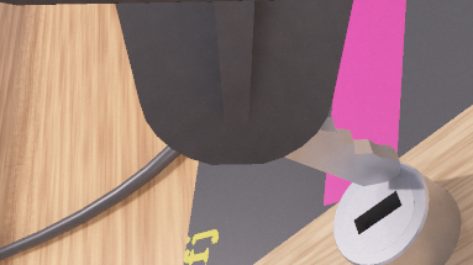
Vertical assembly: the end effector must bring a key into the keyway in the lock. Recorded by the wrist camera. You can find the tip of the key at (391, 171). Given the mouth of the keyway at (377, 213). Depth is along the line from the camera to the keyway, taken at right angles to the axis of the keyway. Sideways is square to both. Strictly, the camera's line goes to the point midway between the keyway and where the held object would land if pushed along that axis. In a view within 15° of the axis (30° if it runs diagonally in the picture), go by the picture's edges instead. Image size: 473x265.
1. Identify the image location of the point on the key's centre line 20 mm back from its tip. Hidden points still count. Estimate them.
(322, 143)
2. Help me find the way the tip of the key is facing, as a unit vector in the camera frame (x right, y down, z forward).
[0.69, 0.12, 0.71]
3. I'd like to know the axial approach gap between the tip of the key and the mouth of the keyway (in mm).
0.5 mm
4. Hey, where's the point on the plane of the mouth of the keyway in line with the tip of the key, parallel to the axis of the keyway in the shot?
(392, 172)
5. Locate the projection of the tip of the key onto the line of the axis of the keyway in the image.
(375, 212)
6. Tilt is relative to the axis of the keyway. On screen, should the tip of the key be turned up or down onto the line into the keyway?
down
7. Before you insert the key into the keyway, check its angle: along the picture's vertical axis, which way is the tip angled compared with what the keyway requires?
Up
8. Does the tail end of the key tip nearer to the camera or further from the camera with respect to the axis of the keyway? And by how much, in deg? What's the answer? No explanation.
Nearer, 7.8 degrees
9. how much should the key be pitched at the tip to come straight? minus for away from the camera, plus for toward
+7.8°
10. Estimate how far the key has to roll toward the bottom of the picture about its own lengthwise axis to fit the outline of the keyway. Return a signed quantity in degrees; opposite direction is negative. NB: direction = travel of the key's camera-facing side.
-7.5
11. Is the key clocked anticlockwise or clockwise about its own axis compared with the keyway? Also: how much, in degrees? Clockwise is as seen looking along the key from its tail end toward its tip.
Clockwise, 7.5 degrees
